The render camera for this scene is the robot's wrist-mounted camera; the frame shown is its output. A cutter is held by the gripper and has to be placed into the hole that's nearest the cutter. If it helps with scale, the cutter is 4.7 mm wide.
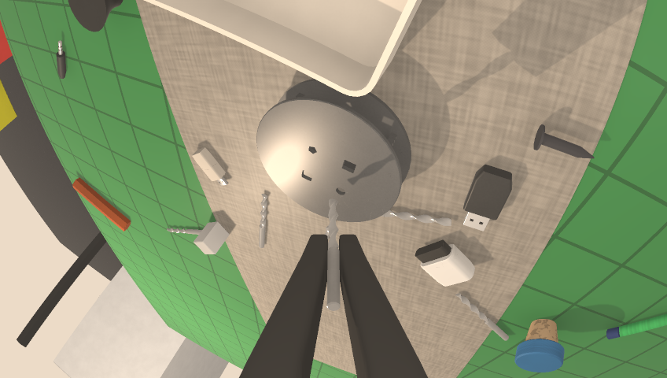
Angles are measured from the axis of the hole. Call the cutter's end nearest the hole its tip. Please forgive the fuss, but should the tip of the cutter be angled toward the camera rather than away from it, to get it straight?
Yes
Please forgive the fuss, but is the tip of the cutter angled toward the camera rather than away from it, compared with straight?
No
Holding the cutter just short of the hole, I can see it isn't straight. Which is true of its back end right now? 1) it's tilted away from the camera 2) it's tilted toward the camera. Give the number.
2
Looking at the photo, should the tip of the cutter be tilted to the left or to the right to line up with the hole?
To the right.
